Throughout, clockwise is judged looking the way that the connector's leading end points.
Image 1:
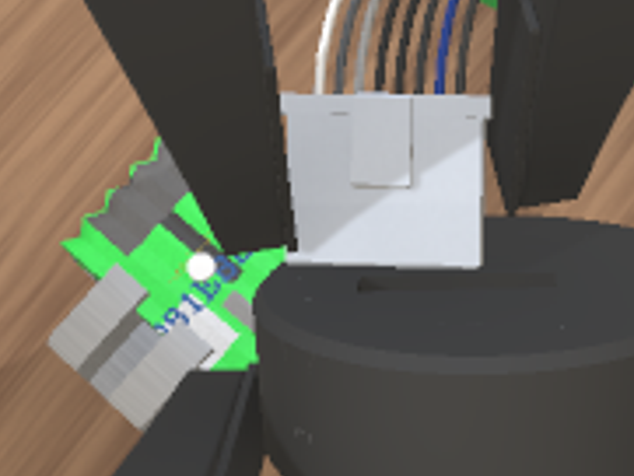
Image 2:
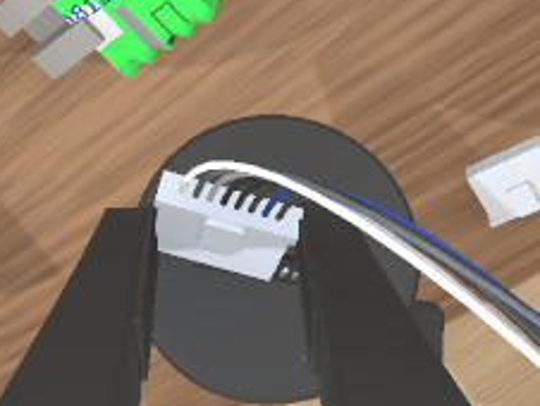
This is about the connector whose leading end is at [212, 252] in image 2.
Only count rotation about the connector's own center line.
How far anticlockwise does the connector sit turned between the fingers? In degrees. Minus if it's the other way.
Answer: -14
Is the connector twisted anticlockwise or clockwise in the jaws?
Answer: clockwise
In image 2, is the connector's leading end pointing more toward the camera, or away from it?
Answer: away
